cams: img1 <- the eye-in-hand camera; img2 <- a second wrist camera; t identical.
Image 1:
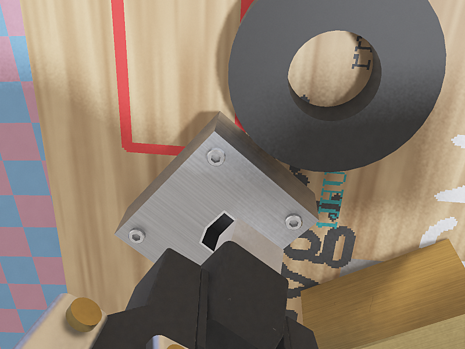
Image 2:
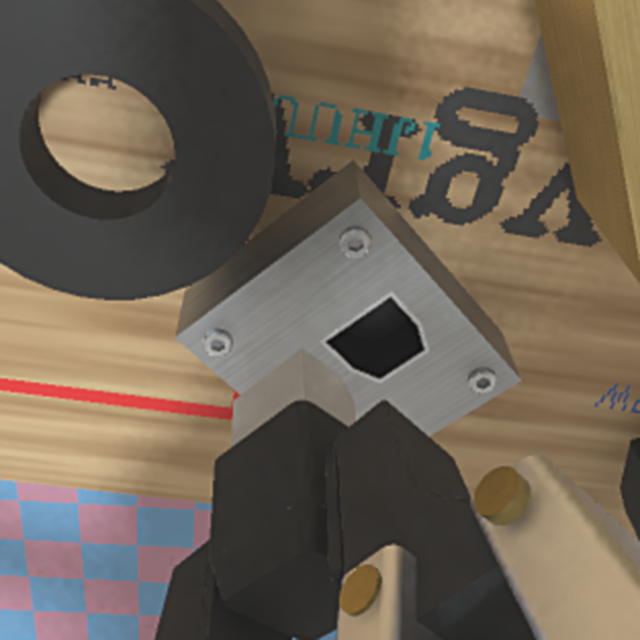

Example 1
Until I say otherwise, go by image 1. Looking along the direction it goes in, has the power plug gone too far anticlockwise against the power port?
Yes
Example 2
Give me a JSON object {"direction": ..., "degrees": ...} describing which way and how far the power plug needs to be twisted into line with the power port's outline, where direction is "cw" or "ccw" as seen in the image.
{"direction": "cw", "degrees": 5.2}
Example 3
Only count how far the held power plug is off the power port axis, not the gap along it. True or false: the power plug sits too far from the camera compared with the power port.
False
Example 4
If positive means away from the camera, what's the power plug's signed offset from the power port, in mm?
-16.7 mm
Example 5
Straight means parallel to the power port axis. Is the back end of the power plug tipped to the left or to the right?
left
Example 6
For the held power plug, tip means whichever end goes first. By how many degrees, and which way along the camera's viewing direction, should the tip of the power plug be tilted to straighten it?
2.7° away from the camera
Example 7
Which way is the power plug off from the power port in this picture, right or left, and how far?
Right, 5.2 mm
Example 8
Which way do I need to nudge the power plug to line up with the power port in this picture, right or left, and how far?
Left, 5.2 mm
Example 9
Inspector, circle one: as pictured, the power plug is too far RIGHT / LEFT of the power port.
Right
